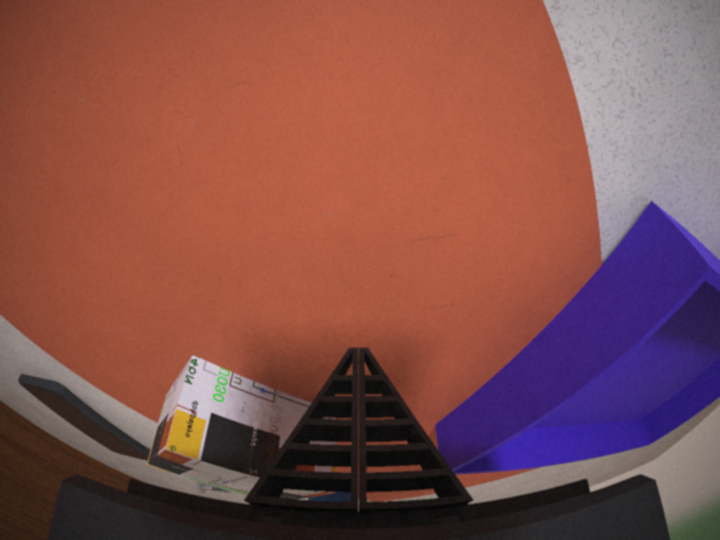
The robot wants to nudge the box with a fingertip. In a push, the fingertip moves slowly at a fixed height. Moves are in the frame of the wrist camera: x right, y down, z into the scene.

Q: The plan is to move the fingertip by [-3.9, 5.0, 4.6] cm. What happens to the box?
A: It slides, and turns clockwise by about 10° (seen from above).

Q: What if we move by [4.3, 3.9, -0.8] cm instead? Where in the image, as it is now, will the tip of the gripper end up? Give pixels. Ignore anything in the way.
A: [483, 458]

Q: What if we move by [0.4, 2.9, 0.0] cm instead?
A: [370, 432]
